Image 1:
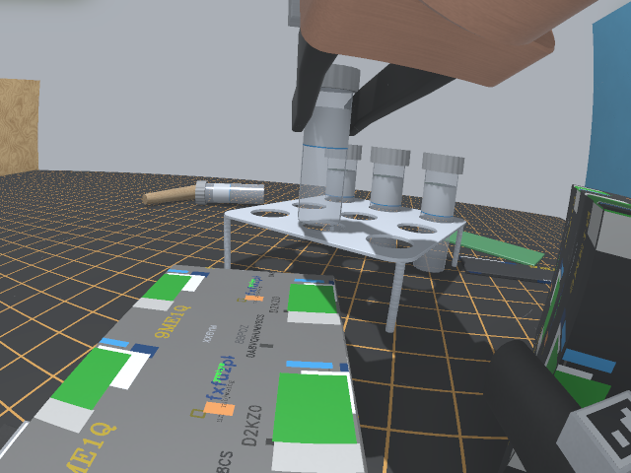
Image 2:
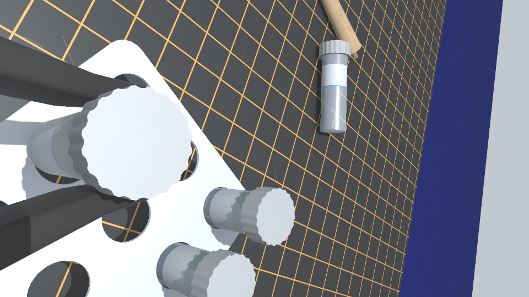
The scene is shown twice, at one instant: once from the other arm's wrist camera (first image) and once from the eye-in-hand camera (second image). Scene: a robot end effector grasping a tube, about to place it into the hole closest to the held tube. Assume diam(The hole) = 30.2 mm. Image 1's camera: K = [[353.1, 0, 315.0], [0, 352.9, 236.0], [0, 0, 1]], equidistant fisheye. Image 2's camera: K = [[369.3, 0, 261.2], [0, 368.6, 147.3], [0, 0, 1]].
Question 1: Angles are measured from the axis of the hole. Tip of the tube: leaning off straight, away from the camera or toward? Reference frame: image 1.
Away

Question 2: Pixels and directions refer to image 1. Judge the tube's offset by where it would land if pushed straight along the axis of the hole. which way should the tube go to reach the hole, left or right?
right

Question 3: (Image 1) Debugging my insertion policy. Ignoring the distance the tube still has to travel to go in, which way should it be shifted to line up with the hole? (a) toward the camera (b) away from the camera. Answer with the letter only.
b

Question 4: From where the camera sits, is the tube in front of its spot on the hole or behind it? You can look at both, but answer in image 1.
in front

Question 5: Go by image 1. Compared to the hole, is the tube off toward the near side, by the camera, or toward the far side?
Toward the near side, 5.0 mm.
